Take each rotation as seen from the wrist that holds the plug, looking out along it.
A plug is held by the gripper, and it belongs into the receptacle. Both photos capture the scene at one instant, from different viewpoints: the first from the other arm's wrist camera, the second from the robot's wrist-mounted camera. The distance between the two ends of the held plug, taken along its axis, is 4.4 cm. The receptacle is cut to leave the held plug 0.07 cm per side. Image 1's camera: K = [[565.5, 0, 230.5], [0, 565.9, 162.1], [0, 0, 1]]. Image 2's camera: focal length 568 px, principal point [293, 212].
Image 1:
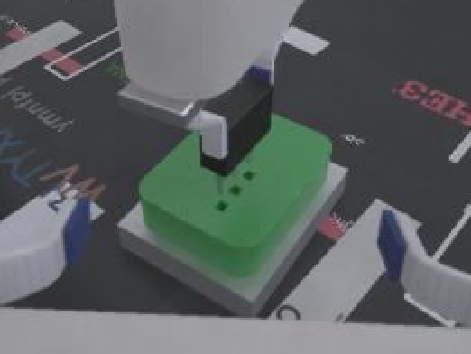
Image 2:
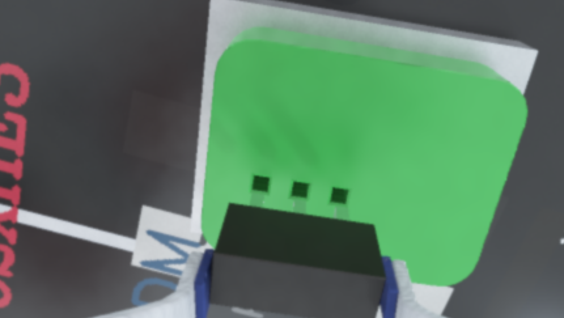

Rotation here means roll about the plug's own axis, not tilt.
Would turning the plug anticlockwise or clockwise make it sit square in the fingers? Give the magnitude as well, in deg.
anticlockwise, 7°
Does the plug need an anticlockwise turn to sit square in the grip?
yes
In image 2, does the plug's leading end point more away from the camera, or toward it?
away
